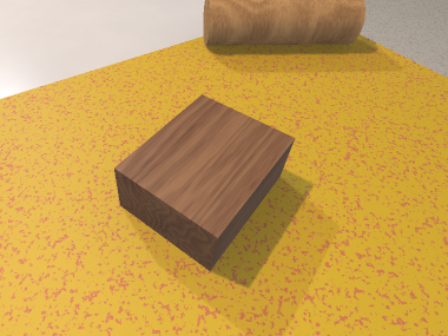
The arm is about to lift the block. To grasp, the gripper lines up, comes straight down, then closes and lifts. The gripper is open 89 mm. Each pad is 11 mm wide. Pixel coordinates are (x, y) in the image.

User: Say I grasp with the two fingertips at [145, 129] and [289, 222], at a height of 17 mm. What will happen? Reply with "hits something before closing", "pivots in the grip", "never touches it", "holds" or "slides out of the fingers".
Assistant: holds
